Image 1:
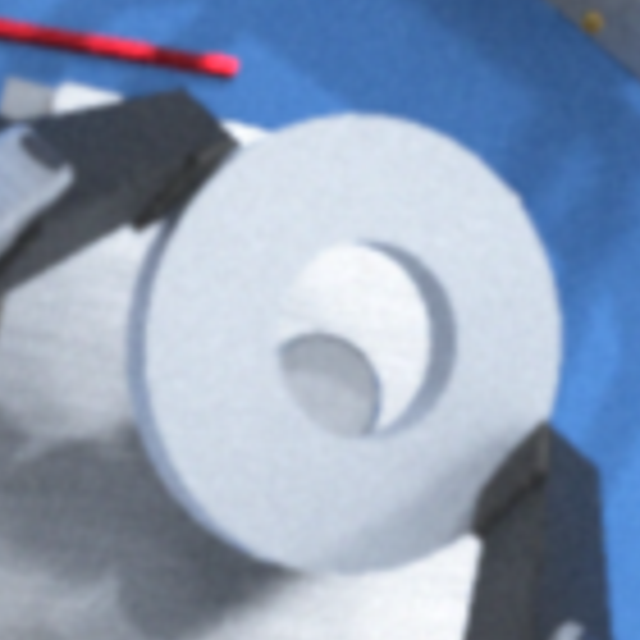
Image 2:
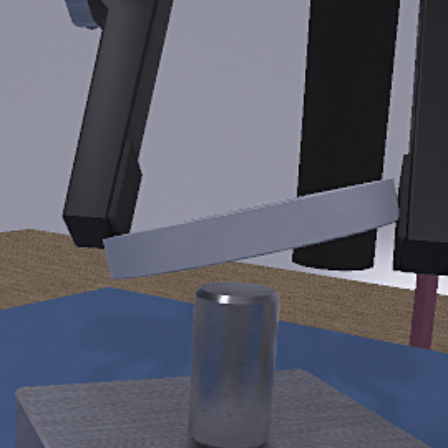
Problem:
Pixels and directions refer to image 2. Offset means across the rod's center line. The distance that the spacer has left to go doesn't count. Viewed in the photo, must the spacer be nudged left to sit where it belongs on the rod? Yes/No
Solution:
Yes

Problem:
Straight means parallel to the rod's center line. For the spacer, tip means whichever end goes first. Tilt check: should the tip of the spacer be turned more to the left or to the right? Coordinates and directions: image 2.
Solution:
left

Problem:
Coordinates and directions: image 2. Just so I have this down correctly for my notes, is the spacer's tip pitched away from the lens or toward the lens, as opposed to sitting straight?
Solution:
Toward

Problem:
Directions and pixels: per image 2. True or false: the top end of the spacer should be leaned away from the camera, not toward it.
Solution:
False

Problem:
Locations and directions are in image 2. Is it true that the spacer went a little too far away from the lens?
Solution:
No

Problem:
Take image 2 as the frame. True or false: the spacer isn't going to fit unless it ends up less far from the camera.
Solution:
False

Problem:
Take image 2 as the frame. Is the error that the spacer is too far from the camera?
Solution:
No
